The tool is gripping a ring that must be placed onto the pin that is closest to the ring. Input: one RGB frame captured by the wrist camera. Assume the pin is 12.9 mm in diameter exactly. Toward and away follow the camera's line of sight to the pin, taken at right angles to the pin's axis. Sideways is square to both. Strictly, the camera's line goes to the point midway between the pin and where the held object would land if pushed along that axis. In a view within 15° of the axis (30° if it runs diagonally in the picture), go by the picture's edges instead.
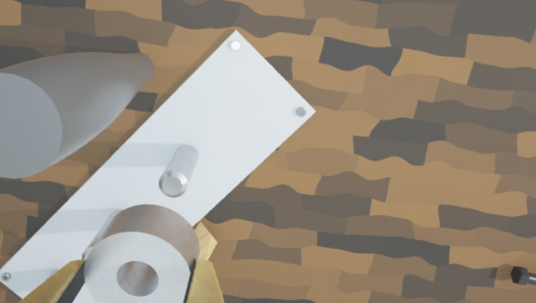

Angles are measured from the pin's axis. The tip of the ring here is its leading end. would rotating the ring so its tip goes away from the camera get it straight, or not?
yes
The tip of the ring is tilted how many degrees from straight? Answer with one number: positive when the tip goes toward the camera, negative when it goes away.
+5°
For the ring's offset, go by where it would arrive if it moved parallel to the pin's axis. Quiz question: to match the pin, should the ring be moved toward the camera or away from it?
Toward it
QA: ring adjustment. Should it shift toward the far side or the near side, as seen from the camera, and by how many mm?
Near side, 5.3 mm
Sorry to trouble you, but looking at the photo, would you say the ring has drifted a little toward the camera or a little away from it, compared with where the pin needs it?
away
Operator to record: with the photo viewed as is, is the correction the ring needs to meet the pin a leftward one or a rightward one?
Leftward
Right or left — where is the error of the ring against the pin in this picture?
Right
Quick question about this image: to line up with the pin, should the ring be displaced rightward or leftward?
It should be displaced leftward.
